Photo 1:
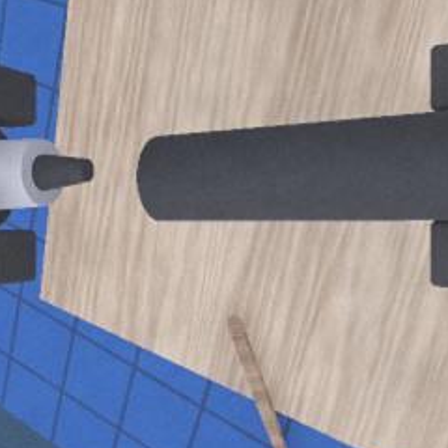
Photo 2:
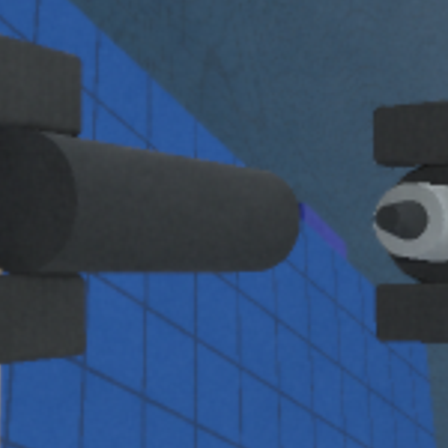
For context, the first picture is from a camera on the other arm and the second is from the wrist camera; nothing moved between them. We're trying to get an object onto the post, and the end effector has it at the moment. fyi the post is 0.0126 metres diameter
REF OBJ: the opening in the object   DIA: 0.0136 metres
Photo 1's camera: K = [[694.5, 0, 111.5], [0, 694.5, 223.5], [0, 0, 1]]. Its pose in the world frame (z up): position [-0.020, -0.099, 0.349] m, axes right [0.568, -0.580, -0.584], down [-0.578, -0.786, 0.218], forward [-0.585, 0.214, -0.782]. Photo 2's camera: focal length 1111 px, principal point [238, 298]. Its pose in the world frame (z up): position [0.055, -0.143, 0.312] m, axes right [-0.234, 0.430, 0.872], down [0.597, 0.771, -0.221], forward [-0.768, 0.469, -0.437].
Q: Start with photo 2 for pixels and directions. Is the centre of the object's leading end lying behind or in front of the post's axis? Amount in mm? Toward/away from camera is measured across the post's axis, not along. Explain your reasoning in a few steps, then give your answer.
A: Photo 2: leading end at [255, 221], post at [386, 217]
Photo 1: leading end at [159, 178], post at [87, 170]
Let g be the gap along the axis, d the offset away from photo 2's camera, and s the offset downward in photo 2
s ≈ 2.3 mm
In photo 2 it looks 20.1 mm out along the axis: 0.36 g + 0.93 d - 0.02 s = 20.1
In photo 1 it looks 13.2 mm out along the axis: 0.81 g + 0.58 d + 0.13 s = 13.2
Solving: g = 0.6 mm, d = 21.4 mm
Final answer: Behind, 21.4 mm
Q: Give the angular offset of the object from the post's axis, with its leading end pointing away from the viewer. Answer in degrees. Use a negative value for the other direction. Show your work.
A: Leading end at [255, 221]
50 mm back along its center line: [59, 204]
If it were straight, that would be at [53, 204]
The difference has a component of 5.6 px toward the viewer
At about 6.91 px/mm, that's 5.6 / 6.91 = 0.8 mm
Its tail end leans asin(0.8 / 50) = 1° that way, so its leading end points away from the viewer
Final answer: 1
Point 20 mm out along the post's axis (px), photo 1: [198, 164]
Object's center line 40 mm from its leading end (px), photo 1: [382, 168]
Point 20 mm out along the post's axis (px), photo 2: [331, 211]
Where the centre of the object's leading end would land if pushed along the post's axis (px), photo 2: [256, 221]
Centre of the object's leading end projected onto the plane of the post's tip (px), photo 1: [156, 178]
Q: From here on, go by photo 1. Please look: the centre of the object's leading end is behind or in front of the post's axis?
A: Behind
